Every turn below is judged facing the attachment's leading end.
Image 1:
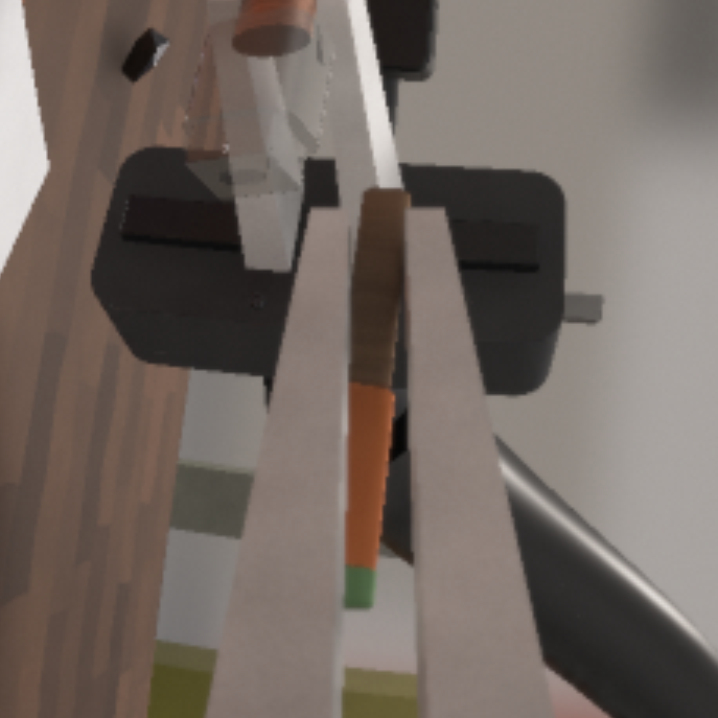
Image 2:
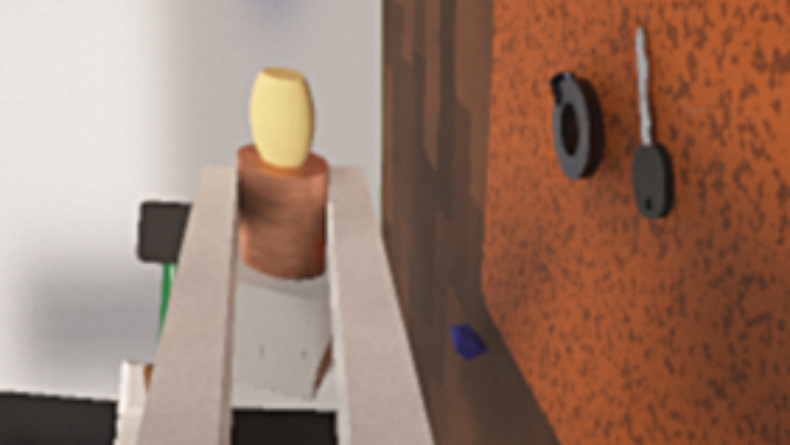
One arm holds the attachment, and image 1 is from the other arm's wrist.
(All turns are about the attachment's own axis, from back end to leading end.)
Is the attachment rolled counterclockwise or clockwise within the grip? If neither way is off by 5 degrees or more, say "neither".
counterclockwise

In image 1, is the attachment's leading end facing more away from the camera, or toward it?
toward

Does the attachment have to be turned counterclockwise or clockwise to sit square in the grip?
clockwise
